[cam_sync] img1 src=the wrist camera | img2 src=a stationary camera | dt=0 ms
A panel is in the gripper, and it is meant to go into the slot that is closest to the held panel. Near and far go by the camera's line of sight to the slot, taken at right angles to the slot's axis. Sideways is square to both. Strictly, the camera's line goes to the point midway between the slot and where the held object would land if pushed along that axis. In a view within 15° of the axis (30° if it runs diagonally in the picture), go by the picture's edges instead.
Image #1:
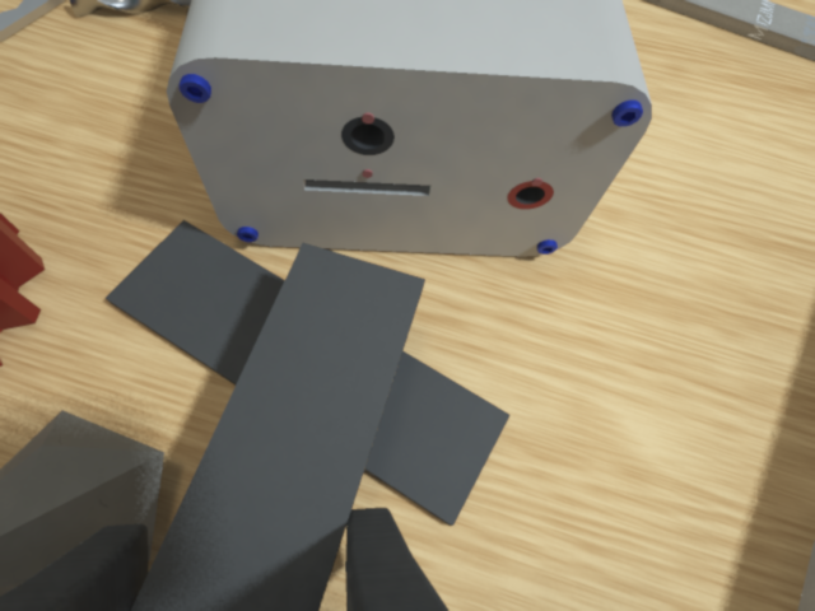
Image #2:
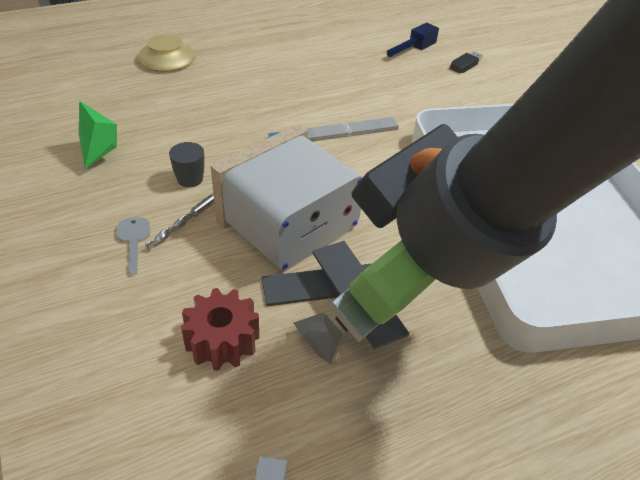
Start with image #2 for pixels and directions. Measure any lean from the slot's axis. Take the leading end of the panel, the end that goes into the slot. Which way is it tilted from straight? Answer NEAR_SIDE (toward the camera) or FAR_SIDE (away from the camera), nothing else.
FAR_SIDE
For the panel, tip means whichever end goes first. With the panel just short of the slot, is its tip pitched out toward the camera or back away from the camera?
Back away from the camera
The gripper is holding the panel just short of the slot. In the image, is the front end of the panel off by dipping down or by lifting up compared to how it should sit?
up
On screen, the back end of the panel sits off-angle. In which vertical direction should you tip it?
Up
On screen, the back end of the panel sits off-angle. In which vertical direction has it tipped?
Down
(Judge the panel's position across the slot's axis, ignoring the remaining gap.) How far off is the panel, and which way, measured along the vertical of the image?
2.7 mm toward the bottom
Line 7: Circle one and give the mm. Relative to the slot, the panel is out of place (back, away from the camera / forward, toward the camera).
Back, away from the camera, 3.5 mm
